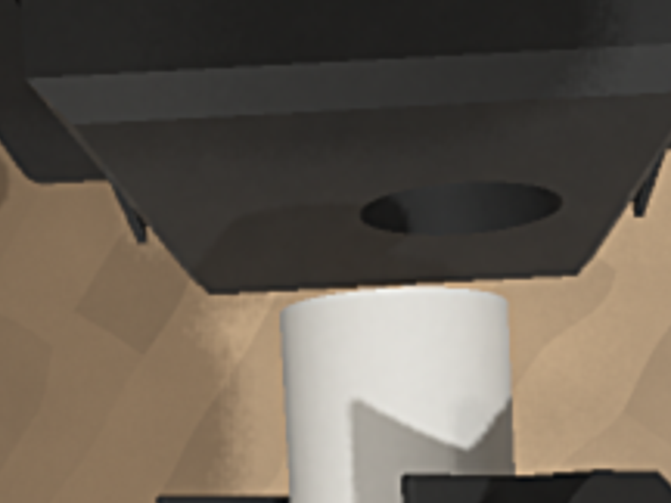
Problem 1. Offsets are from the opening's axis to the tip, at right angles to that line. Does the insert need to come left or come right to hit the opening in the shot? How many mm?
Right, 3.7 mm
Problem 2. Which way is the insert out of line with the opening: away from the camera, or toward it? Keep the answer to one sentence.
It is out of line toward the camera.
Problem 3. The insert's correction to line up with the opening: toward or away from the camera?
Away
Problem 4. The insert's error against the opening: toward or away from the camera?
Toward
